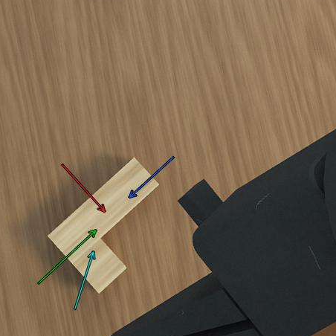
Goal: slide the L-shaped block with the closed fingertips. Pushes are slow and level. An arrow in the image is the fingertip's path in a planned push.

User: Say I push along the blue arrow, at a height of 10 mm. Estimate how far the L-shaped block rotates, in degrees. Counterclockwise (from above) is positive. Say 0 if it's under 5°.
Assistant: 0
